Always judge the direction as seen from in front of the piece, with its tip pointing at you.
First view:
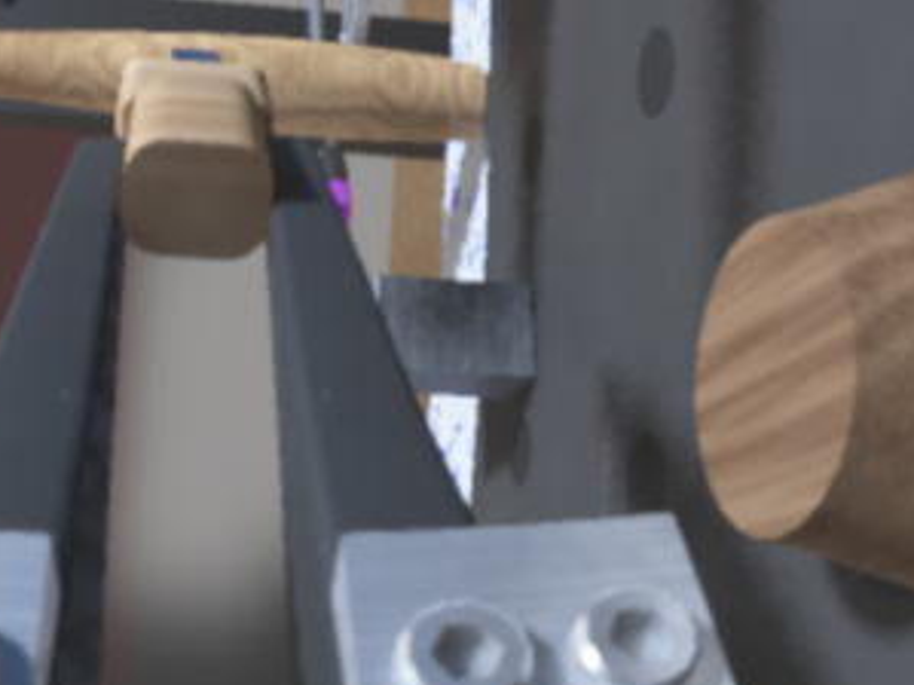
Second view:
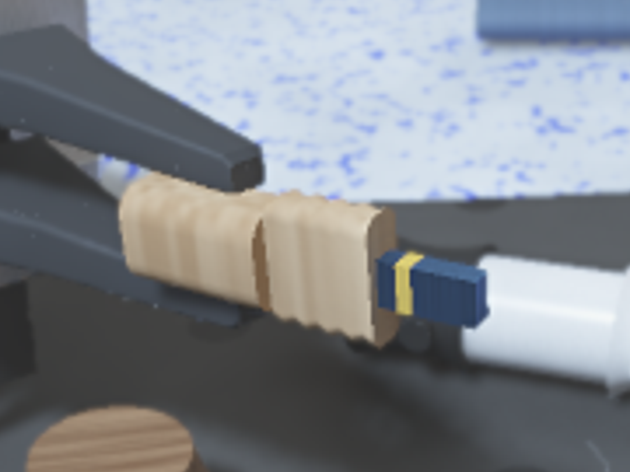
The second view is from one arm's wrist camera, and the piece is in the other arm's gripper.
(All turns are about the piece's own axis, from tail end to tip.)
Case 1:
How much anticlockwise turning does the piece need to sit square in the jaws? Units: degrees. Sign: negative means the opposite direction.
-5

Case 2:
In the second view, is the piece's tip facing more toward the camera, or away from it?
toward
